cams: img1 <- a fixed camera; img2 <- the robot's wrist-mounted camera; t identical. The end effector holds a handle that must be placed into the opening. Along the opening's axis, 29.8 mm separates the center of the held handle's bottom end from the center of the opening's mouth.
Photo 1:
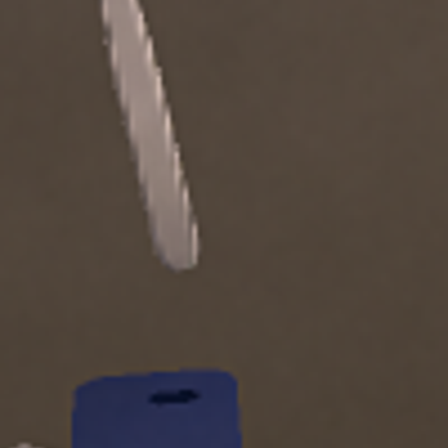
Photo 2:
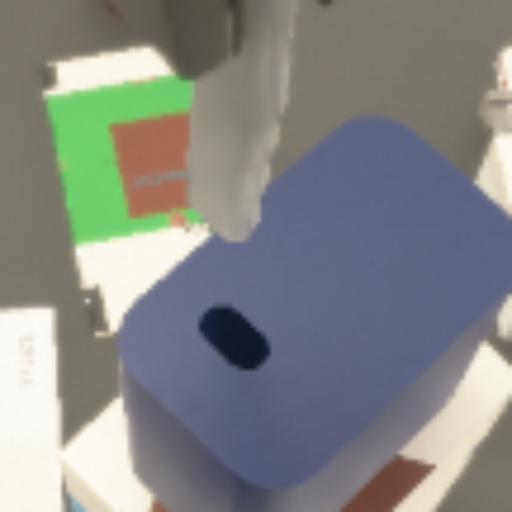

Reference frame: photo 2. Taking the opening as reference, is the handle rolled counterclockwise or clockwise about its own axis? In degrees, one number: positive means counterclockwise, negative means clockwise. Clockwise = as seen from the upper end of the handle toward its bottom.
-1
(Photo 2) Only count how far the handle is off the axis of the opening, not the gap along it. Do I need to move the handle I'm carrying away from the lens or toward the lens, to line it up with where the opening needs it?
I need to move it toward the lens.
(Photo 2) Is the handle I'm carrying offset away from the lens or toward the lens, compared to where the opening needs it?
It's offset away from the lens.
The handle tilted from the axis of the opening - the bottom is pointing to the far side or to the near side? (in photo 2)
far side
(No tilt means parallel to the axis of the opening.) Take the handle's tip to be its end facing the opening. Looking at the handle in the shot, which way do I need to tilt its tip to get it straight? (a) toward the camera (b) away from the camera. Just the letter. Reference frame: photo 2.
a
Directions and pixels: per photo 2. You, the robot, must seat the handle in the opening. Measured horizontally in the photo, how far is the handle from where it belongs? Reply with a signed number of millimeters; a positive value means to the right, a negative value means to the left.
-3.2 mm
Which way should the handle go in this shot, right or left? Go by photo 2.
It should go right.
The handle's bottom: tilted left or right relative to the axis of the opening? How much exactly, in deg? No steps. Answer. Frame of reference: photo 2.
1 degree left
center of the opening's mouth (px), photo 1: (173, 397)
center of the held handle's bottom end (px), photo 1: (182, 268)
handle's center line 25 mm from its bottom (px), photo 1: (155, 155)
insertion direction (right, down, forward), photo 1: [0.05, 0.91, 0.40]
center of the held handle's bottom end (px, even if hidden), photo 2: (219, 217)
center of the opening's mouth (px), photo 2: (234, 337)
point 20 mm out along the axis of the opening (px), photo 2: (241, 275)
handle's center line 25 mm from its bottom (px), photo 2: (229, 148)
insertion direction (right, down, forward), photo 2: [-0.04, 0.20, 0.98]
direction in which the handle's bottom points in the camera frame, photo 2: [-0.04, 0.00, 1.00]
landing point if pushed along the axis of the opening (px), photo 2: (213, 317)
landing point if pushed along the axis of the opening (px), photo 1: (193, 395)
